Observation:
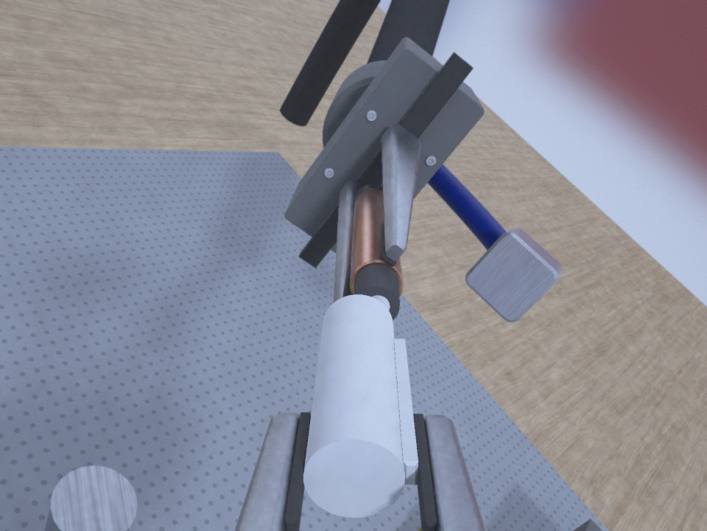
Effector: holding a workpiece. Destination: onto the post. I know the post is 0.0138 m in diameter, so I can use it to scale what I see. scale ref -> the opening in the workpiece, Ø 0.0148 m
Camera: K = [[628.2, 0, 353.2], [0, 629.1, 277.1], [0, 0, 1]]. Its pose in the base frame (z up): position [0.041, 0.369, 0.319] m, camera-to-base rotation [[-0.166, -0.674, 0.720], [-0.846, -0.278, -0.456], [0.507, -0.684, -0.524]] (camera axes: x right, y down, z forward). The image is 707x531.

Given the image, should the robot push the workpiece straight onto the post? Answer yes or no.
No. Swing the workpiece's back end 2° to the near side, pivoting on its leading end. Move the workpiece 5.1 mm right and 5.8 mm to the far side. Then push it straight on.
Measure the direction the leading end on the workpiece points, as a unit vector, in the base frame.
[0.93, -0.31, -0.17]
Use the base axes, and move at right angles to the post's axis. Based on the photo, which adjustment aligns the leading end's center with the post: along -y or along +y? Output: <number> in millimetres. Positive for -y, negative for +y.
+6.8
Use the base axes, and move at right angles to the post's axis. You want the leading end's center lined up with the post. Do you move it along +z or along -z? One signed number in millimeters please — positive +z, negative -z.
-2.1
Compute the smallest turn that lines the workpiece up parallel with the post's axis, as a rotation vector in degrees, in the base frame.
[0, 2, -1]
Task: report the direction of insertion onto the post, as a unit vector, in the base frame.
[0.92, -0.33, -0.21]
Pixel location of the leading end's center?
(357, 325)
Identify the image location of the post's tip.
(378, 322)
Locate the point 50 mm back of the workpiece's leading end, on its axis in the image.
(354, 470)
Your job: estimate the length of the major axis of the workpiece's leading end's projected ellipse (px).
70 px
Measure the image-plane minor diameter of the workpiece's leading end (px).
61 px
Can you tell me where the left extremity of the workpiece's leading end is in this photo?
(322, 325)
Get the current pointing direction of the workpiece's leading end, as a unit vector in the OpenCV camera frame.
[0.02, -0.43, 0.90]
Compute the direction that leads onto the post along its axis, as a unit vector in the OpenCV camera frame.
[0.02, -0.39, 0.92]
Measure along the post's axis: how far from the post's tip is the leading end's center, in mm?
12.9 mm
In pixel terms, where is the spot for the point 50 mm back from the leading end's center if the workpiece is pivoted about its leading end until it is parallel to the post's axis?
(354, 460)
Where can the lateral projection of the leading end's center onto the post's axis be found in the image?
(379, 346)
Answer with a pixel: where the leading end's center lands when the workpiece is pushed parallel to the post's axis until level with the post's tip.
(358, 302)
